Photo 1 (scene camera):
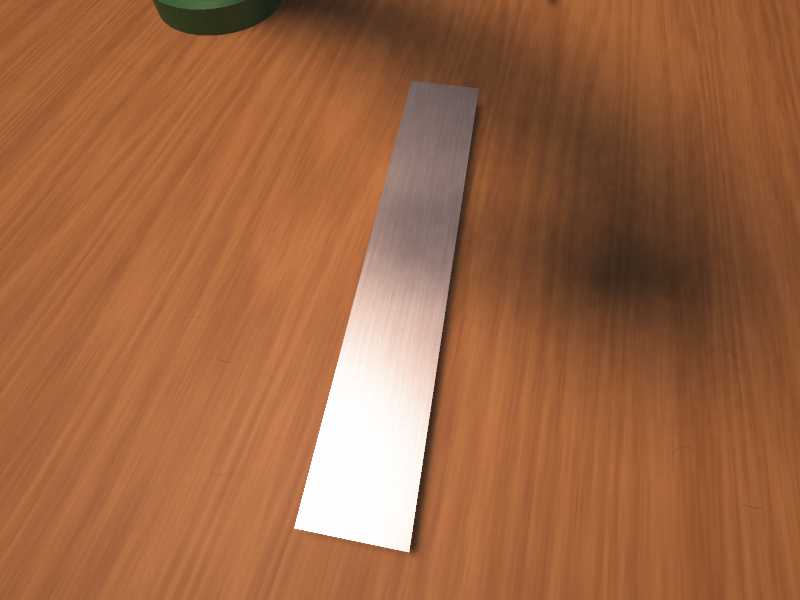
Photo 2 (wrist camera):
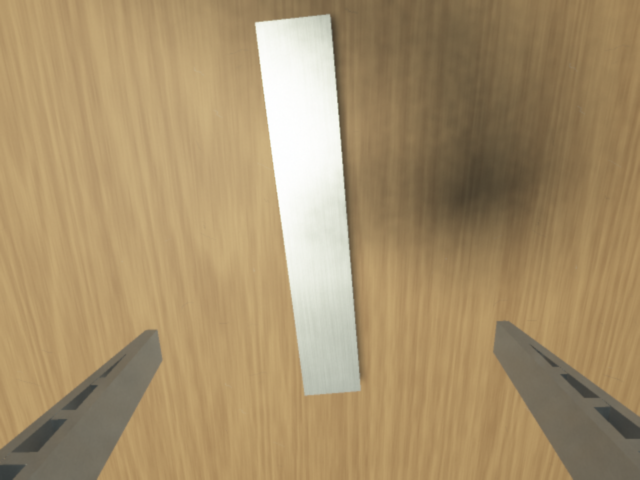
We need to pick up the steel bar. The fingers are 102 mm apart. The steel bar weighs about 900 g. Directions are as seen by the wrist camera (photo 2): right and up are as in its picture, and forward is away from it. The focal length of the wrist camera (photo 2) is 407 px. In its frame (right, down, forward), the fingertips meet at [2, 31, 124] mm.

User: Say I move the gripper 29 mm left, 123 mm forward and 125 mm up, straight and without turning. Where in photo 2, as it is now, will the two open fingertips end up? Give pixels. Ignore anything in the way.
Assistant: [192, 86] and [360, 81]

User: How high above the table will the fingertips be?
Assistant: -11 mm

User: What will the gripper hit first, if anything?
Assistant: The table
